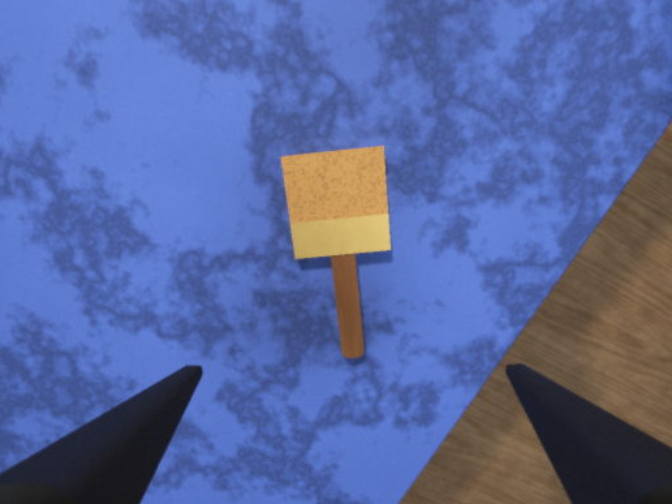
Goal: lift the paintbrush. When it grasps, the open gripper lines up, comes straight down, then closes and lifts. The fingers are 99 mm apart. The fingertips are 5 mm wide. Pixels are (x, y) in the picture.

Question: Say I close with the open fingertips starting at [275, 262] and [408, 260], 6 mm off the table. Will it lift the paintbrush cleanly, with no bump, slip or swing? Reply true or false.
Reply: true
